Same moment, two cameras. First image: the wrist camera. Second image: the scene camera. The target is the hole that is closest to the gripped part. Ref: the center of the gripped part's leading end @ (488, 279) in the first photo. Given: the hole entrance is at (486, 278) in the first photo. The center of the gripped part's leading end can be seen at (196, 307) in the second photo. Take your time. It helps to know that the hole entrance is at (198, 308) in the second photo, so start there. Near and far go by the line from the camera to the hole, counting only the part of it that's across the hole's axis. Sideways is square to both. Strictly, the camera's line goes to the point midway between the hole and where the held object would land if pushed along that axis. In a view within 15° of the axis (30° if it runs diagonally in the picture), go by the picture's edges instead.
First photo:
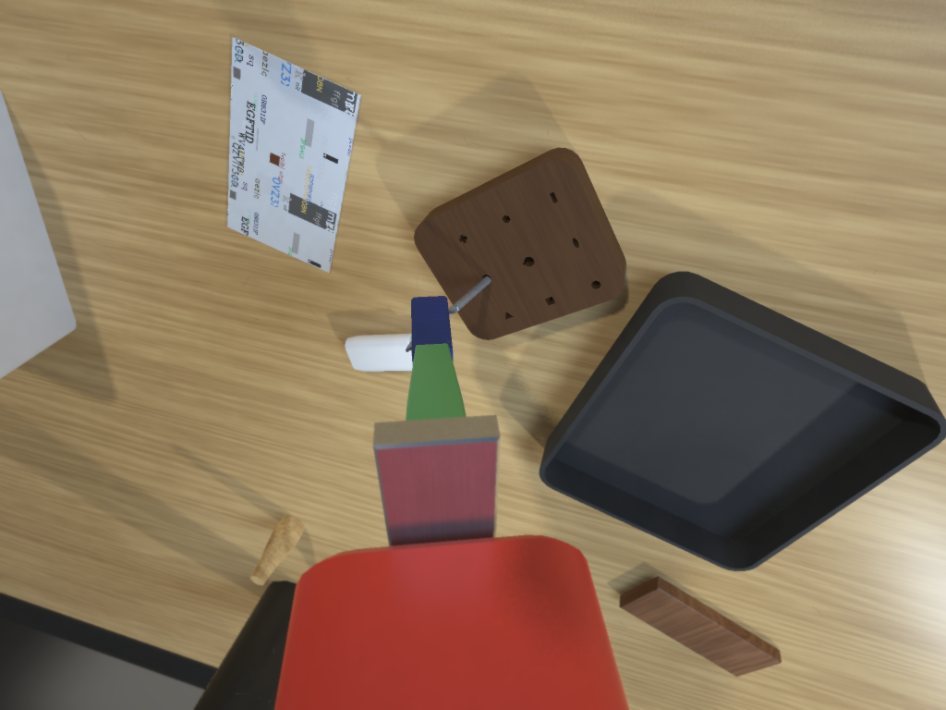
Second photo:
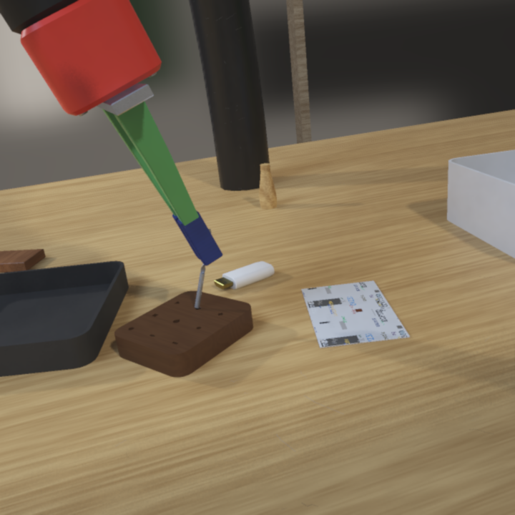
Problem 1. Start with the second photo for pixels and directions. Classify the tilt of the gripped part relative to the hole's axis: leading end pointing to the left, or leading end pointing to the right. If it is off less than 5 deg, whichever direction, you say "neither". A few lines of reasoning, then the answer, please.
Leading end at (196, 307)
50 mm back along its center line: (208, 233)
If it were straight, that would be at (185, 235)
The difference has a component of 23.7 px to the right
At about 1.59 px/mm, that's 23.7 / 1.59 = 14.9 mm
Its tail end leans asin(14.9 / 50) = 17° that way, so its leading end points to the left
So: left
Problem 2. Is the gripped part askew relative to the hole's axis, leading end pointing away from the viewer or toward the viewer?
toward
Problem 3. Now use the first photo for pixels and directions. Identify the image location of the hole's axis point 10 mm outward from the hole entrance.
(480, 290)
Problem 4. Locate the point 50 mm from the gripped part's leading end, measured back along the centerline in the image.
(412, 346)
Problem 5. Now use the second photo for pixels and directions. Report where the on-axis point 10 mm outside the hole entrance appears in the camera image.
(196, 294)
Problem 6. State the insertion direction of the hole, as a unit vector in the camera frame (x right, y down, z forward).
[0.10, 0.93, 0.36]
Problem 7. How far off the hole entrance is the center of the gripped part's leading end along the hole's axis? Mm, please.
0.6 mm
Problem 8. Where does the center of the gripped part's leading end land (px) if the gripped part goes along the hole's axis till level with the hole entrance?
(197, 308)
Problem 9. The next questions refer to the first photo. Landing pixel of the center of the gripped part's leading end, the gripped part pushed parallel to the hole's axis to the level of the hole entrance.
(488, 278)
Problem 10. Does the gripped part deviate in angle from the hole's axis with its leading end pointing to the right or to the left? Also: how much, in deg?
right, 15 deg
